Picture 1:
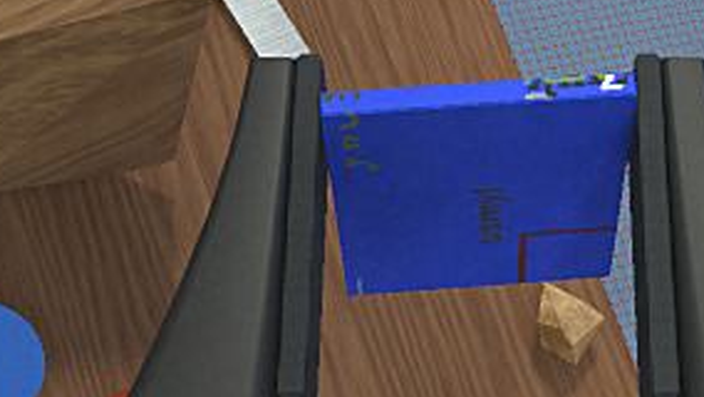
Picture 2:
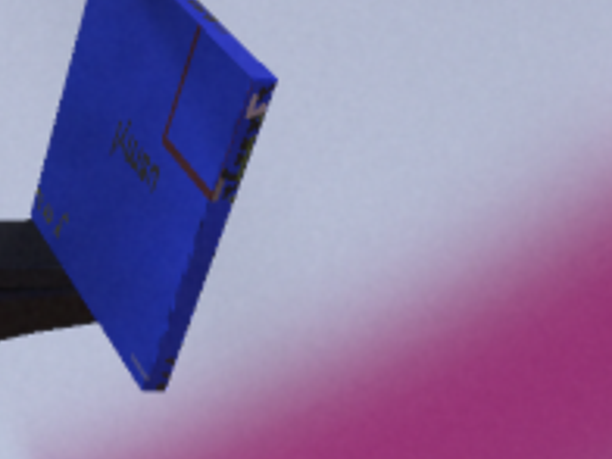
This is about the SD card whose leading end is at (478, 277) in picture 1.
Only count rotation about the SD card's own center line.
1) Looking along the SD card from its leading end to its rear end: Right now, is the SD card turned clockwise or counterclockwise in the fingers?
Clockwise

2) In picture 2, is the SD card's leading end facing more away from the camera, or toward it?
Toward

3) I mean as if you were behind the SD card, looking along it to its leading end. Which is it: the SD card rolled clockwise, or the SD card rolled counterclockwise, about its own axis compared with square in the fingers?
Counterclockwise
